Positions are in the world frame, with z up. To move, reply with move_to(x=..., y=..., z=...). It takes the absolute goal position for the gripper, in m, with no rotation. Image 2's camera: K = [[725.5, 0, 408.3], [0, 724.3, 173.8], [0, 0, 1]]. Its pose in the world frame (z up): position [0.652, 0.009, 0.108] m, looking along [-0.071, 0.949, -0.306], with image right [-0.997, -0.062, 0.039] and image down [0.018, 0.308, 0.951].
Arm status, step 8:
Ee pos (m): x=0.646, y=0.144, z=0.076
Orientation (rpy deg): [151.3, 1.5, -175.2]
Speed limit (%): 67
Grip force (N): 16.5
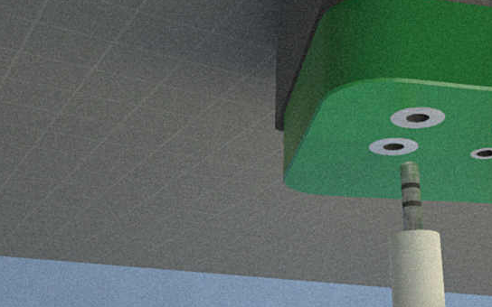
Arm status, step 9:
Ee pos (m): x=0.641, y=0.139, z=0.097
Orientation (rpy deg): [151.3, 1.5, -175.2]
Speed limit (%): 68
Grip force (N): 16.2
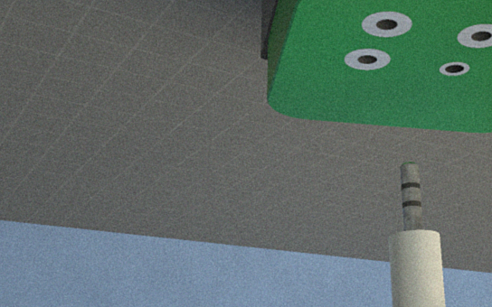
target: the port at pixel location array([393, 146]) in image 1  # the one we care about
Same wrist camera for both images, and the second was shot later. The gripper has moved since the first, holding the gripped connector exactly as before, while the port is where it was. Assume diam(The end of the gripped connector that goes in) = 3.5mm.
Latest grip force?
16.2 N

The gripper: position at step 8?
x=0.646, y=0.144, z=0.076

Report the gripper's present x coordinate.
0.641 m

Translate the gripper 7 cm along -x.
move_to(x=0.571, y=0.139, z=0.097)
